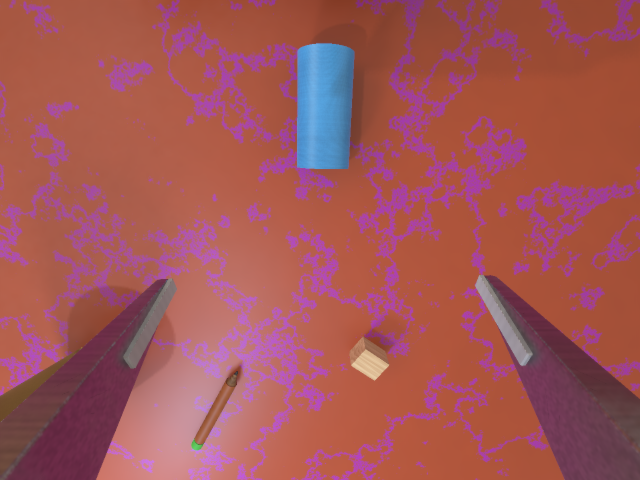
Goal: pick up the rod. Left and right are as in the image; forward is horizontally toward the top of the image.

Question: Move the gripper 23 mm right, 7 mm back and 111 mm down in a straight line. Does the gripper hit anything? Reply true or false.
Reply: false
